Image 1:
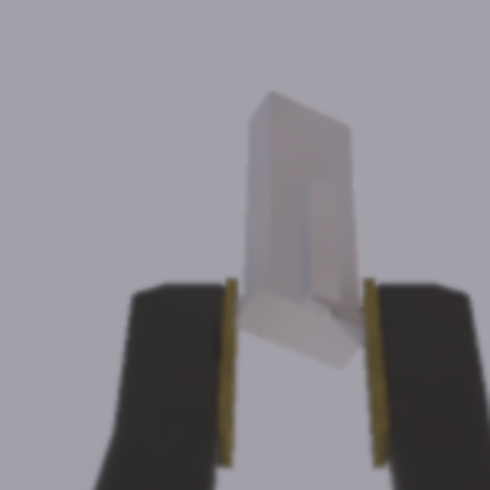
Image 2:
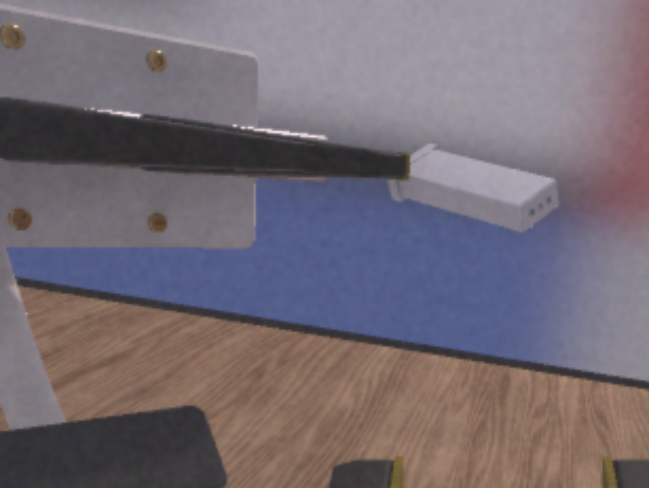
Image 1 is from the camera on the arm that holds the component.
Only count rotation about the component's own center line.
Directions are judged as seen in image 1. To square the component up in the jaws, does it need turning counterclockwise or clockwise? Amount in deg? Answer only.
29° counterclockwise
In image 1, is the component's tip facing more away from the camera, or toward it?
away
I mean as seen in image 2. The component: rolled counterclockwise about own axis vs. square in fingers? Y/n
yes
